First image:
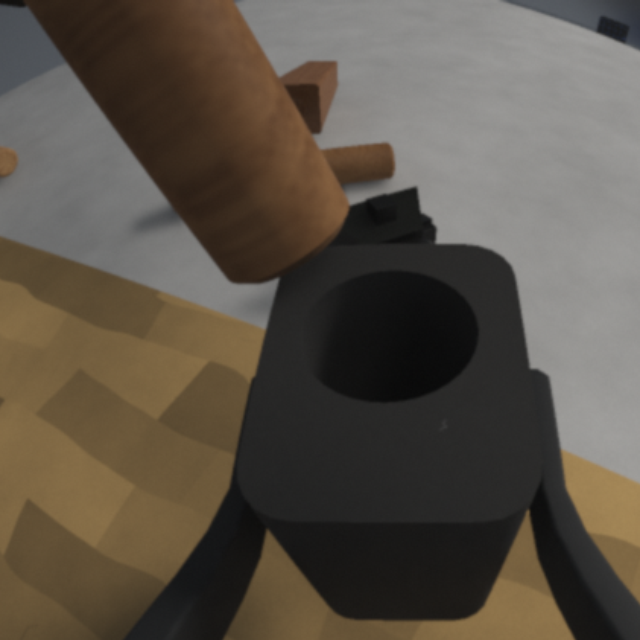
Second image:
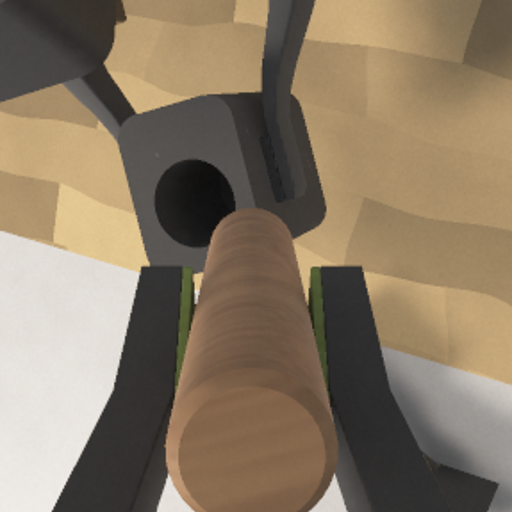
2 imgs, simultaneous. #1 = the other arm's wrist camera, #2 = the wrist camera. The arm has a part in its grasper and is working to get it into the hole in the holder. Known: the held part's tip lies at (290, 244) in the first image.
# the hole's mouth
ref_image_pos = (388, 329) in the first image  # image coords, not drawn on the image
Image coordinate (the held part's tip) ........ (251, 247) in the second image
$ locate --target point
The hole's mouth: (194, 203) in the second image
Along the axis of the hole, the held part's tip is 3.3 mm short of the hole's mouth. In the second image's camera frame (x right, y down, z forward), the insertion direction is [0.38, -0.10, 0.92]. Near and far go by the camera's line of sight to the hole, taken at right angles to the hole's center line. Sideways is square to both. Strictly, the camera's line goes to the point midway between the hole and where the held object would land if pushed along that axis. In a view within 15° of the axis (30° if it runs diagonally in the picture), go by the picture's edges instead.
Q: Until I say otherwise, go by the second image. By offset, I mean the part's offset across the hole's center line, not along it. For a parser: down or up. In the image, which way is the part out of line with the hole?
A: down
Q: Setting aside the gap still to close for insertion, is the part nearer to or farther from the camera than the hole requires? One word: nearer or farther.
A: nearer
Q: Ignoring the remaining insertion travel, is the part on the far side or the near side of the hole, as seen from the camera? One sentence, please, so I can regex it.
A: It is on the near side.
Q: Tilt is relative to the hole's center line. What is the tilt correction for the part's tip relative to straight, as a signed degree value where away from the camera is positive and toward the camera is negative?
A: -20°
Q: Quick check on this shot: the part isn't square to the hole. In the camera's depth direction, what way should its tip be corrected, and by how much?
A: Toward the camera, 20°
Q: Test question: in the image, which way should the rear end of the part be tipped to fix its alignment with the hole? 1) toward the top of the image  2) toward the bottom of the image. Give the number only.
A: 1
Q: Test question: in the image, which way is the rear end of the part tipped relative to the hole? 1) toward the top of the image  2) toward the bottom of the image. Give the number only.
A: 2
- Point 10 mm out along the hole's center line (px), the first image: (382, 257)
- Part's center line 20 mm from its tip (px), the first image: (201, 108)
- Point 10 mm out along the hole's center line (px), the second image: (172, 210)
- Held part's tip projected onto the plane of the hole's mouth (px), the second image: (257, 244)
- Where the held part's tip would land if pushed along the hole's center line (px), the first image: (295, 264)
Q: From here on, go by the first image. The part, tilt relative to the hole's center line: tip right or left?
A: Right
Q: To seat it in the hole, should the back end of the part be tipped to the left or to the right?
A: right
